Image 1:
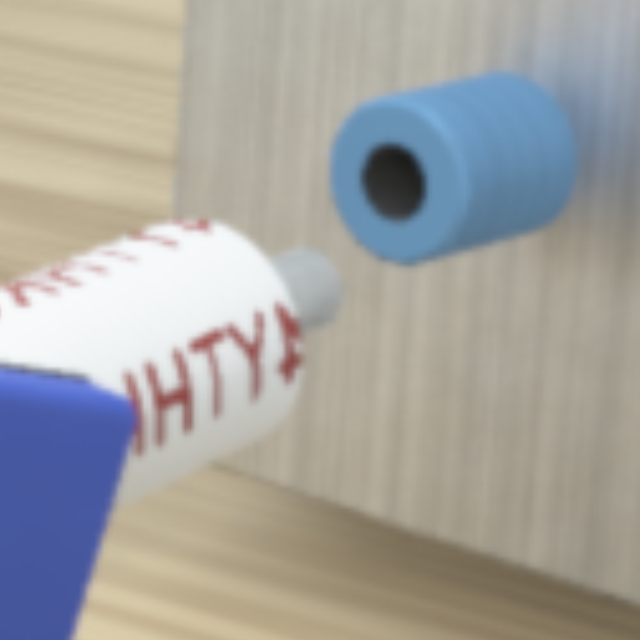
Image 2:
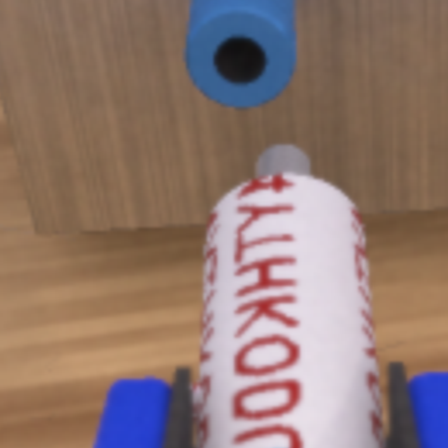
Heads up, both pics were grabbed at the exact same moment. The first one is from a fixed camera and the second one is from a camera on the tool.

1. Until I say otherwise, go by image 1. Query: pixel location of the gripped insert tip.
(311, 286)

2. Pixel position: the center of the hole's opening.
(393, 182)

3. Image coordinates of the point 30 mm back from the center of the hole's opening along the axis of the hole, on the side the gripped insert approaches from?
(64, 265)

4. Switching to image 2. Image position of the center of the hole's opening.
(240, 60)

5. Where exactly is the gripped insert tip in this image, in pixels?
(283, 165)

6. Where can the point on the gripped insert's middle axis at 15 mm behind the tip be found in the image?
(286, 285)

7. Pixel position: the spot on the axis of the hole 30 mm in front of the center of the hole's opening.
(229, 257)

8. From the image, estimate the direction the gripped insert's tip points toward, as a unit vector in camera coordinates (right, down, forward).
[-0.03, -0.77, 0.64]

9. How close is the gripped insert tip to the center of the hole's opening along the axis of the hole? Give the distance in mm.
13 mm

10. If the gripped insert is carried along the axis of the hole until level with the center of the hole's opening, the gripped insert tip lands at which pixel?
(283, 90)

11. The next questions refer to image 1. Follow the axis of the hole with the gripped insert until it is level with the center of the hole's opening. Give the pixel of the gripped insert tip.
(441, 250)

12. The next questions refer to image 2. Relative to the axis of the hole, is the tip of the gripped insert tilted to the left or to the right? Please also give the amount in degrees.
Left, 1.3°

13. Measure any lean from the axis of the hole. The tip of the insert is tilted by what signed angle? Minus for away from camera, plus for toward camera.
+5.6°

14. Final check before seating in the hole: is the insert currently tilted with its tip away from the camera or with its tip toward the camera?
It is tilted with its tip 5.6° toward the camera.

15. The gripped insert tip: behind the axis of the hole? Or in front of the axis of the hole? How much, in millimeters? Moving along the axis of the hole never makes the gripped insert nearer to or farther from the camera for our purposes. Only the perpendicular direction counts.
Behind, 3 mm

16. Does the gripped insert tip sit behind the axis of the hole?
Yes

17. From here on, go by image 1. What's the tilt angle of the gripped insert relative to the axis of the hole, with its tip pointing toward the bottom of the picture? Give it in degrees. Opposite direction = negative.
-5.5

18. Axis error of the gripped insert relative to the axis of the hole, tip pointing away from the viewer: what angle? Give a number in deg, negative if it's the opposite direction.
-1.8

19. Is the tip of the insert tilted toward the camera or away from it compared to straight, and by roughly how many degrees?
Toward the camera, 1.8°
